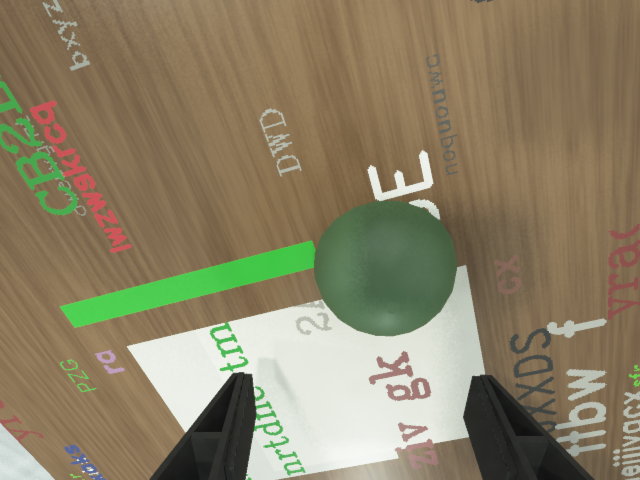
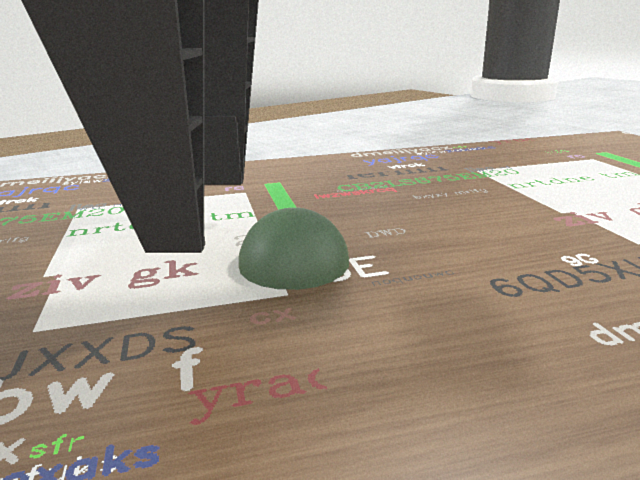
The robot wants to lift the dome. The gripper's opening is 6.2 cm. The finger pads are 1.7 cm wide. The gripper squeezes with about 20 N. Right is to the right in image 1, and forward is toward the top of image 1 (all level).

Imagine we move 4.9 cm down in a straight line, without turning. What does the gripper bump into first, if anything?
The table
